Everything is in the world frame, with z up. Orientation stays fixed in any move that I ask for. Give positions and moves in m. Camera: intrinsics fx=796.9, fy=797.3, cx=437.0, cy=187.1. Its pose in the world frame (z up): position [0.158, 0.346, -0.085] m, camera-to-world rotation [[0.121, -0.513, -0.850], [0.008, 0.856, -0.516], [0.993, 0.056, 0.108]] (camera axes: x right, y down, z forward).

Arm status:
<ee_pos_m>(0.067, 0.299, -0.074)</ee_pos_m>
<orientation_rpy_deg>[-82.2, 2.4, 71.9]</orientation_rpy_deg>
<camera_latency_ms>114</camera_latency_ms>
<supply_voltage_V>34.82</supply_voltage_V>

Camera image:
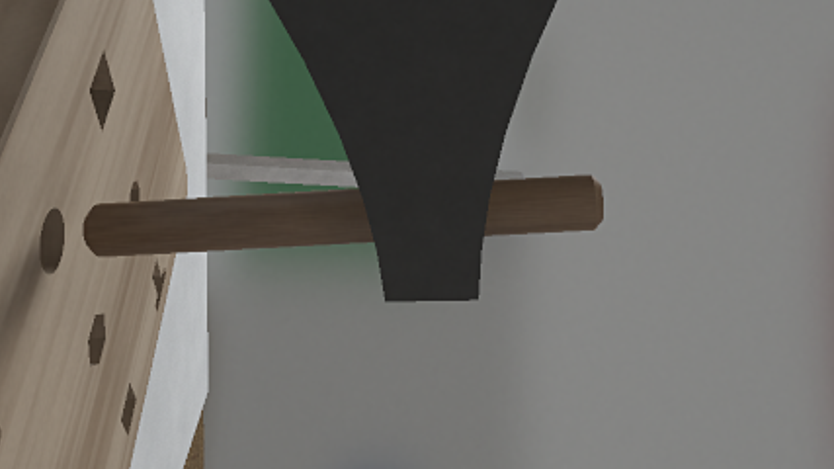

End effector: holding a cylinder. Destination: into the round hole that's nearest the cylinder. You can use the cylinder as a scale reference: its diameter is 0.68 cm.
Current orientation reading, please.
[-82.2, 2.4, 71.9]

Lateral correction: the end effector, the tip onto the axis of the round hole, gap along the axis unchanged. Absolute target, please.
(0.067, 0.301, -0.074)

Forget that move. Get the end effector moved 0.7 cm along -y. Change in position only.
(0.000, -0.007, 0.000)
